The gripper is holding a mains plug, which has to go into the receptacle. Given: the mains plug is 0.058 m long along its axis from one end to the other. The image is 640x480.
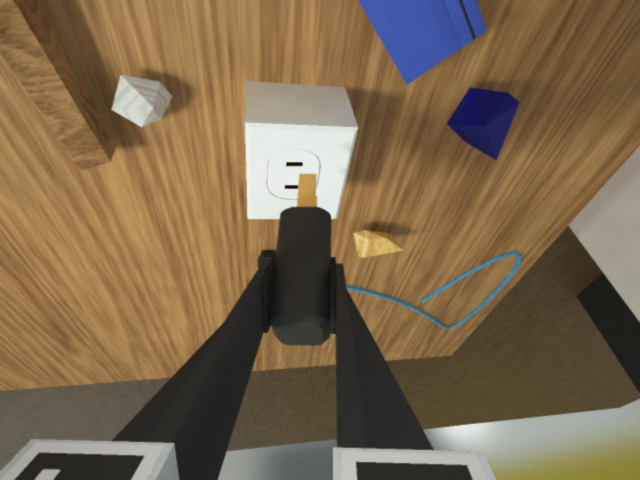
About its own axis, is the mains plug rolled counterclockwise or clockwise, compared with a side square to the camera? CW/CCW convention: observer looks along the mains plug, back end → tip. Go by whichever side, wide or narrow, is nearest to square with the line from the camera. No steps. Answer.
Counterclockwise

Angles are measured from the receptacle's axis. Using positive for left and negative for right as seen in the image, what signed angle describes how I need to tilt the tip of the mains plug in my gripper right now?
9°

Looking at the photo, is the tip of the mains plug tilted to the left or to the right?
To the right.

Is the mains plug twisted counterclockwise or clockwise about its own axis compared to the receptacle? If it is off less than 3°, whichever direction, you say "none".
Counterclockwise

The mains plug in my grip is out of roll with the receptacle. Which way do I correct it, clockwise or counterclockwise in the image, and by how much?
Clockwise, by 9°.

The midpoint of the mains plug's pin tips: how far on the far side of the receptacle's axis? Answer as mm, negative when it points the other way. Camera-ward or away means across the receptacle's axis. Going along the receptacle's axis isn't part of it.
-11.6

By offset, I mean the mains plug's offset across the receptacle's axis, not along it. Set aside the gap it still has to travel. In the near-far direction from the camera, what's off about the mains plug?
It's too near the camera.

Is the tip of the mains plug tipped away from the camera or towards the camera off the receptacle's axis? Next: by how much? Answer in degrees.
Towards, 7°

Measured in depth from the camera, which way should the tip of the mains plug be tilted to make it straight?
Away from the camera
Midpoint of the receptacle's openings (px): x=293, y=175
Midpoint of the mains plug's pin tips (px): x=308, y=185
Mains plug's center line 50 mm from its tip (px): x=301, y=311
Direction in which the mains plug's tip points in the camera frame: [0.03, -0.85, 0.53]
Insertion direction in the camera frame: [-0.12, -0.76, 0.64]
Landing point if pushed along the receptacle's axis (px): x=303, y=152
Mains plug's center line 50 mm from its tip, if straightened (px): x=326, y=299
